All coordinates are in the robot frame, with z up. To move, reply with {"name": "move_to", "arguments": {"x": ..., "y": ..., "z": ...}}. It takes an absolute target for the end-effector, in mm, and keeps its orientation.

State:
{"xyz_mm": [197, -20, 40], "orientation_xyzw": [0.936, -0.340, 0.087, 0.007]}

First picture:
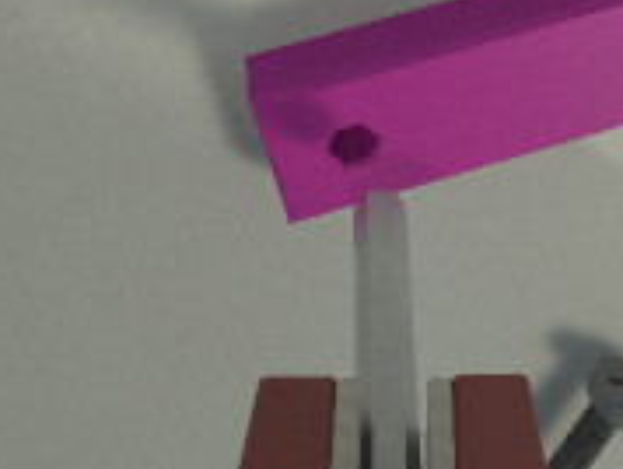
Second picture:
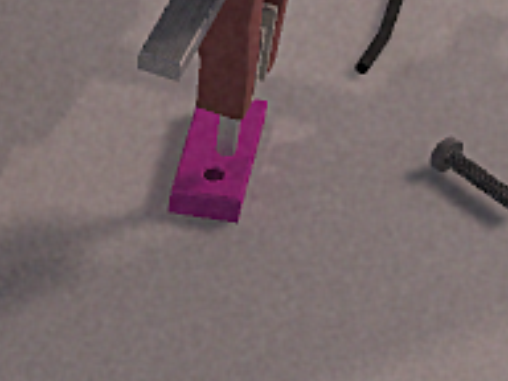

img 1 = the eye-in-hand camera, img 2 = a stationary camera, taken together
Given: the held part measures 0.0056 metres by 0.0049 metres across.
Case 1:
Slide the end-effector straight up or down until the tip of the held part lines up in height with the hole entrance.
{"name": "move_to", "arguments": {"x": 197, "y": -20, "z": 33}}
